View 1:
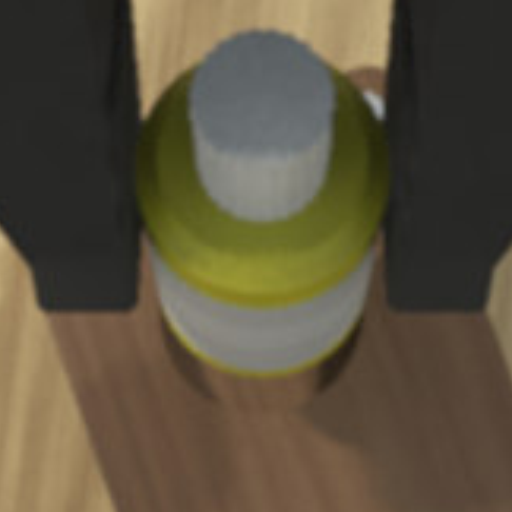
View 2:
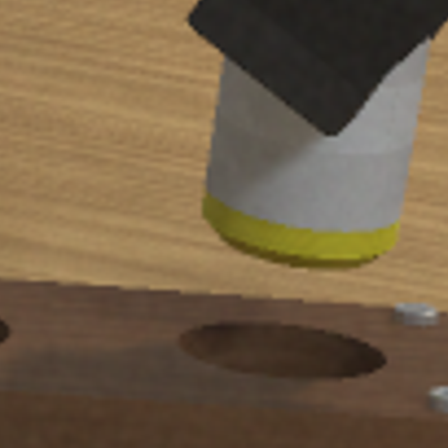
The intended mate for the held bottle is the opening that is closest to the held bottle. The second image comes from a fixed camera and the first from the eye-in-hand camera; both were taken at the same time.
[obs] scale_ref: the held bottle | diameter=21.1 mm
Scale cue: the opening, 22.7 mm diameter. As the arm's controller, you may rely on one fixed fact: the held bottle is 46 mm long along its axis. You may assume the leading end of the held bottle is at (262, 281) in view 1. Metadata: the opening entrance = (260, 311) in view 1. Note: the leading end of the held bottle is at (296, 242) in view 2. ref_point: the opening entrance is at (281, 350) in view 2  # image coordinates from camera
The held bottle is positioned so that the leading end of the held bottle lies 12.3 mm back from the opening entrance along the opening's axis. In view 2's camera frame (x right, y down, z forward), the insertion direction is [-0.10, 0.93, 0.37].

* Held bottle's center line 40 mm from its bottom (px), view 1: (262, 127)
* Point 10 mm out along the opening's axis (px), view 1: (254, 292)
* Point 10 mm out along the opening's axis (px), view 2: (290, 260)
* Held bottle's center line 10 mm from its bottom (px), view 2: (310, 152)
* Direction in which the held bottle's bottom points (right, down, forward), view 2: [-0.17, 0.89, 0.43]
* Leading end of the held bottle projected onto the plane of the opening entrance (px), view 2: (285, 353)
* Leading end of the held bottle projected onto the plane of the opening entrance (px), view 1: (269, 305)

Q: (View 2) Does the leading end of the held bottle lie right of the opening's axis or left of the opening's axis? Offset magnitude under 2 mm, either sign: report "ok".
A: ok

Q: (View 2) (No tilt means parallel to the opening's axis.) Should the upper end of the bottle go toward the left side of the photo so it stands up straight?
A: Yes

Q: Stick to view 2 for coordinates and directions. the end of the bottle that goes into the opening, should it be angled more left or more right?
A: right

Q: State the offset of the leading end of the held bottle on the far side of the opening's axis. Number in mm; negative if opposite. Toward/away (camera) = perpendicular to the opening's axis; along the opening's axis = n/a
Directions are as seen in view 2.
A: -1

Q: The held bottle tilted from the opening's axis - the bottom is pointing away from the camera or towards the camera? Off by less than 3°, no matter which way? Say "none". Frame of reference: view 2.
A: Away

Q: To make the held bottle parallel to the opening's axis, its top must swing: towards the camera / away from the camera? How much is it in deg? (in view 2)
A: Away, 5°

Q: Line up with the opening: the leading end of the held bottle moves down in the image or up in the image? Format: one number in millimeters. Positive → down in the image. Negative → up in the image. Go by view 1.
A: 1

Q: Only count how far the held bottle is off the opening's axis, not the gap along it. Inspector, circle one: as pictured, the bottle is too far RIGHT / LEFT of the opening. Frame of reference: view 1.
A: Right
